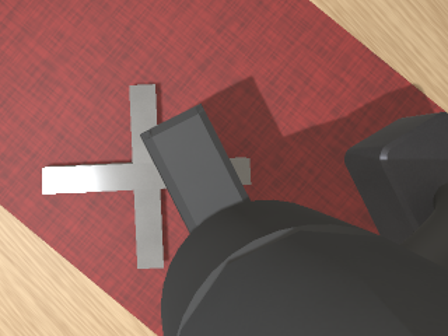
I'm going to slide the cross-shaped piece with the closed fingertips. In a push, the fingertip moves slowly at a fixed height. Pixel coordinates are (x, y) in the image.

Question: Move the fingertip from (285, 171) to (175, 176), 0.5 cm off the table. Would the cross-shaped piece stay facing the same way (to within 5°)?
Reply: Yes.
